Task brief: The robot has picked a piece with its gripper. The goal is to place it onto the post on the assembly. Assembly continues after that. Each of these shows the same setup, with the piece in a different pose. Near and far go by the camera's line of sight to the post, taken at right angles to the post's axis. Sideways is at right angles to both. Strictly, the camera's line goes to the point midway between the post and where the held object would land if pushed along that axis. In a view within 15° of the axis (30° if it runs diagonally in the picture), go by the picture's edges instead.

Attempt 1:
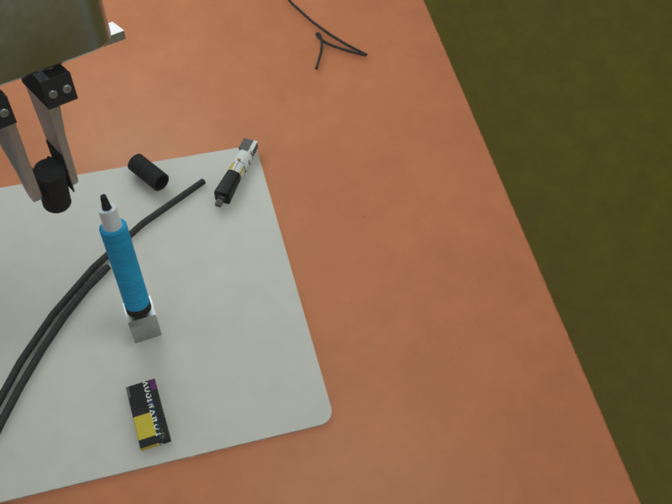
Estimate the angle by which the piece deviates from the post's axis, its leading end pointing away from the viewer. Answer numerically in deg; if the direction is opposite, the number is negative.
20
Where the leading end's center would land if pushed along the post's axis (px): [59, 208]

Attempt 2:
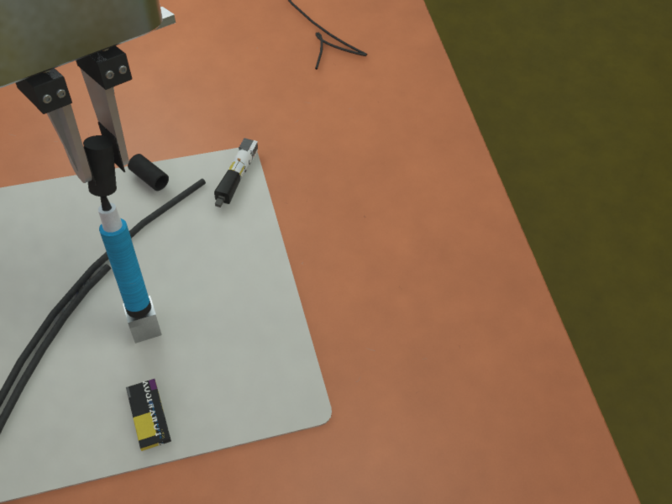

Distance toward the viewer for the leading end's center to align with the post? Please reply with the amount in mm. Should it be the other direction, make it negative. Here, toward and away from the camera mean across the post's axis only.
1.3

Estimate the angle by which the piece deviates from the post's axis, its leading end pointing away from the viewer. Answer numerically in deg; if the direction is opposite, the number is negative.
-2
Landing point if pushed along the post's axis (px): [104, 194]

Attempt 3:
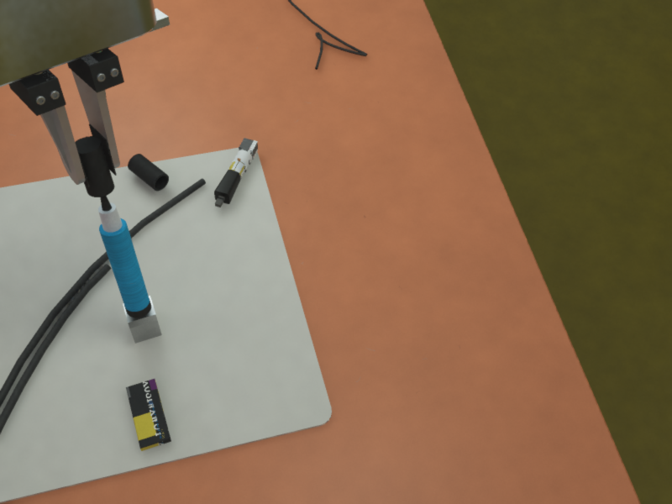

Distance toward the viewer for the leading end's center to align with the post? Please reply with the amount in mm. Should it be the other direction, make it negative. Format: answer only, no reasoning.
0.1

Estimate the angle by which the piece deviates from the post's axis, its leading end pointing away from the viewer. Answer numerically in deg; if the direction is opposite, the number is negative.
0
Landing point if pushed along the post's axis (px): [103, 195]

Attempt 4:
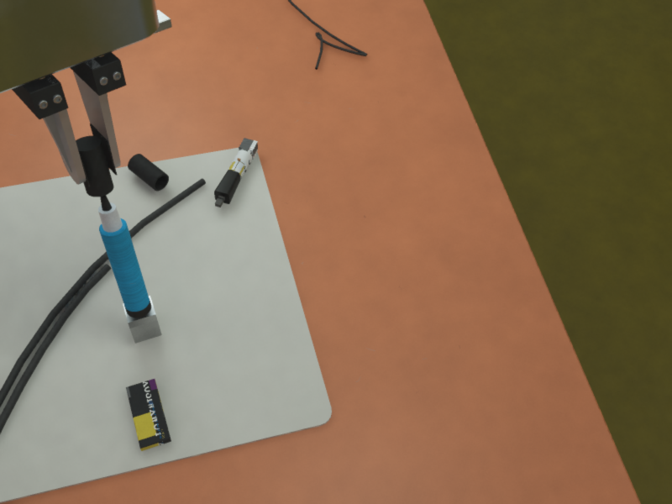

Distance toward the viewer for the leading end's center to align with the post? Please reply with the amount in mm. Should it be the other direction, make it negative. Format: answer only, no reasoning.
1.6

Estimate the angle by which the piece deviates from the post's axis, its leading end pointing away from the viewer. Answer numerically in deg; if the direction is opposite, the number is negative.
-3
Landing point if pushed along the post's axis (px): [101, 194]

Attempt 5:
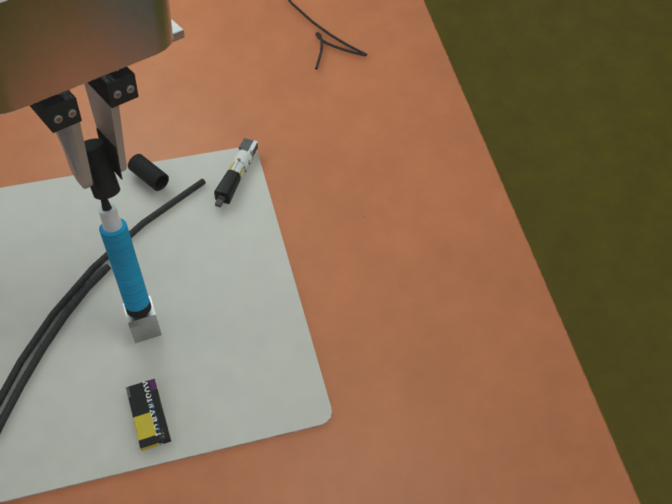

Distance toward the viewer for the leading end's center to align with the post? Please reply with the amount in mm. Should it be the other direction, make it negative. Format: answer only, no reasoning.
-1.7

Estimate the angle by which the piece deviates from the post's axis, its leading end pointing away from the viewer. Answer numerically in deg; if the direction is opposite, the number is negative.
-9
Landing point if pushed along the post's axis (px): [108, 196]

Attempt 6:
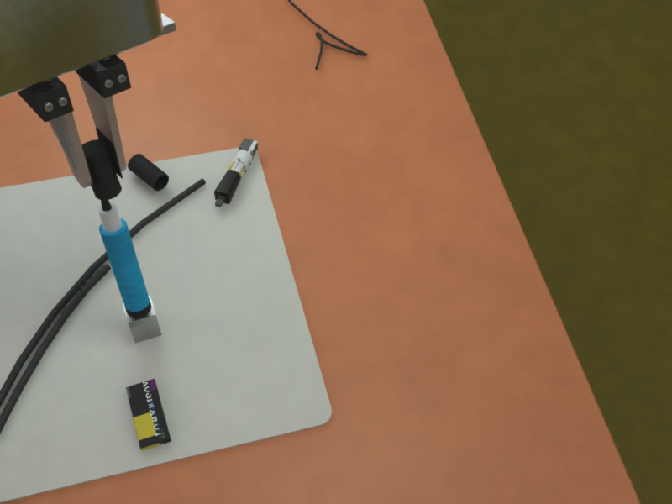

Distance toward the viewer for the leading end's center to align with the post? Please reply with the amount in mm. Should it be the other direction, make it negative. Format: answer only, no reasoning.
1.1
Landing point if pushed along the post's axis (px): [108, 193]

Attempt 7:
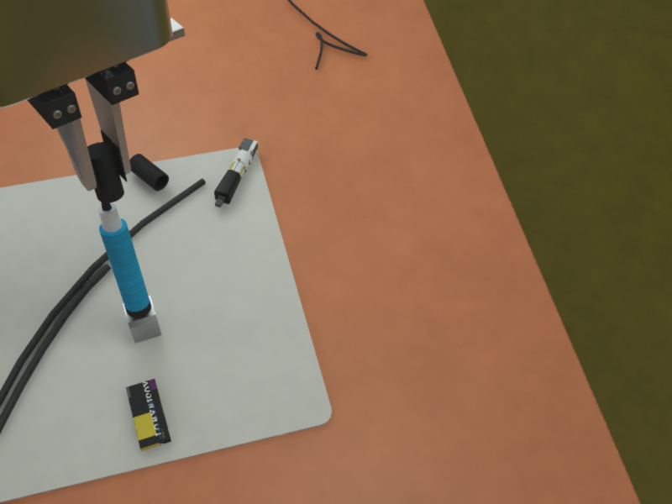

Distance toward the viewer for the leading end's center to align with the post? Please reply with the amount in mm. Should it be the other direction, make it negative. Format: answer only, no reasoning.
-2.5

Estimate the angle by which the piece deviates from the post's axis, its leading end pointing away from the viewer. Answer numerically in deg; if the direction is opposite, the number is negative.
0
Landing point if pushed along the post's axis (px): [111, 196]

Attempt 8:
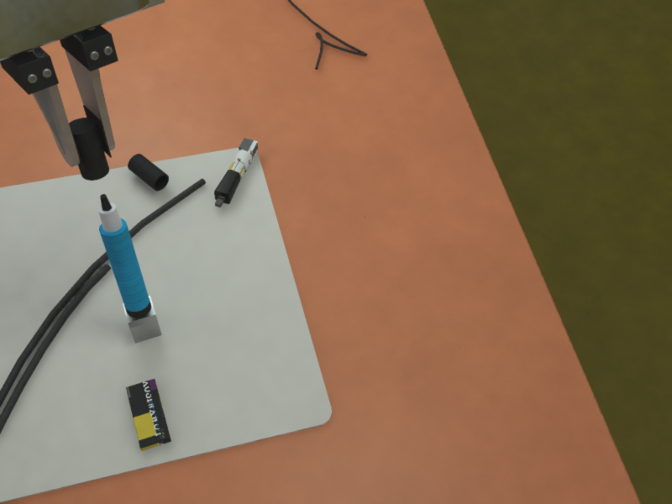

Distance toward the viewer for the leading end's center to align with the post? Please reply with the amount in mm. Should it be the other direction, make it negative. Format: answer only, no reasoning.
0.0

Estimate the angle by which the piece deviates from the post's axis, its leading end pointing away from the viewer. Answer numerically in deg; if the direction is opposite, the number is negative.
0
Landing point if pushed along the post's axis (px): [103, 195]
